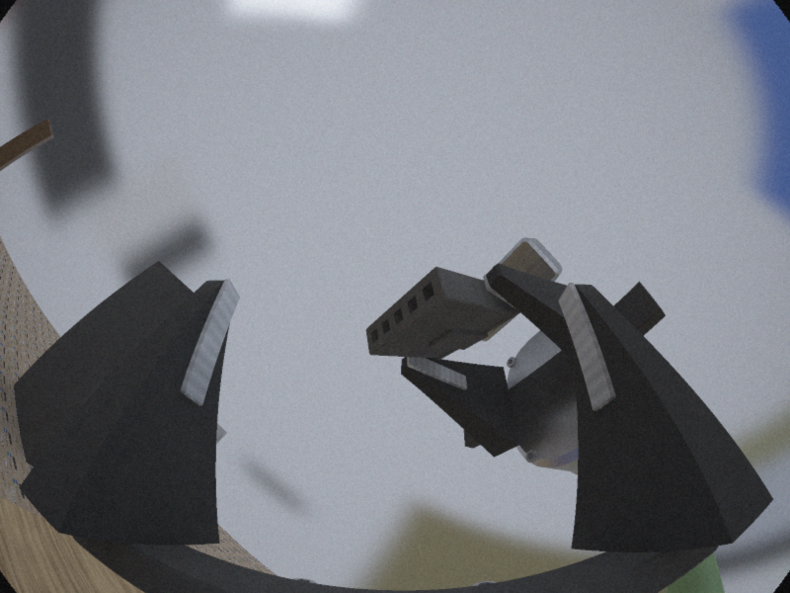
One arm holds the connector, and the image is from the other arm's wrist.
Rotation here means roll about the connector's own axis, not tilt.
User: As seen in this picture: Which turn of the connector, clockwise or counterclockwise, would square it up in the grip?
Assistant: Counterclockwise
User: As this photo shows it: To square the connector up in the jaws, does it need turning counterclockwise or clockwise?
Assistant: Counterclockwise
